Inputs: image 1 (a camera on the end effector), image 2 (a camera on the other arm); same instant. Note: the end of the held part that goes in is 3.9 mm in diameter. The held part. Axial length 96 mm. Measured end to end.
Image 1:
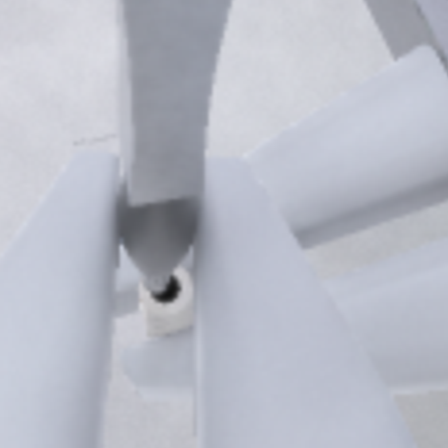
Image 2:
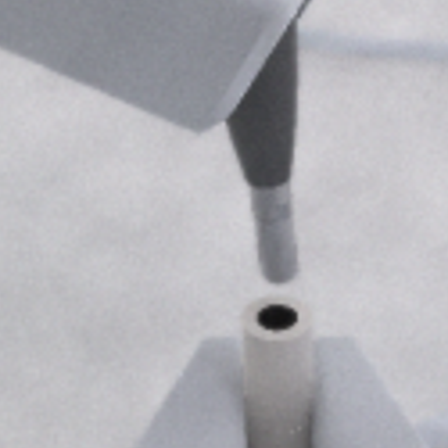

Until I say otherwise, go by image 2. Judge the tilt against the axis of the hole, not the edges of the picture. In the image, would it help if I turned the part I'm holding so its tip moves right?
No
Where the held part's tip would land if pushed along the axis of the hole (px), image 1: (157, 287)
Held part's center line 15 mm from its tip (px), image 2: (264, 142)
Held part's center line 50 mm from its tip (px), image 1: (159, 165)
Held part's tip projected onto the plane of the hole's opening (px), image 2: (280, 311)
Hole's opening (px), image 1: (165, 288)
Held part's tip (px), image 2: (280, 273)
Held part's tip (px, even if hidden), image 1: (155, 278)
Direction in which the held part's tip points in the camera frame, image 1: [0.00, 0.42, 0.91]
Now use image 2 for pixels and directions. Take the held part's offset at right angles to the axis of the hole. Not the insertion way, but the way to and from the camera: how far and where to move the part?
1.0 mm closer to the camera
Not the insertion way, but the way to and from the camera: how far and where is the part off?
1.0 mm too far from the camera
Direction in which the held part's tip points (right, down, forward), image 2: [0.10, 0.82, 0.56]
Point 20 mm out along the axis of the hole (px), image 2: (273, 142)
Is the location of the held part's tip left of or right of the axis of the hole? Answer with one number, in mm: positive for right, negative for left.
+0.4
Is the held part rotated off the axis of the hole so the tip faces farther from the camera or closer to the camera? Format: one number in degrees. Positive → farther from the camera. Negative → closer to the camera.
+1
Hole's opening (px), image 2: (277, 317)
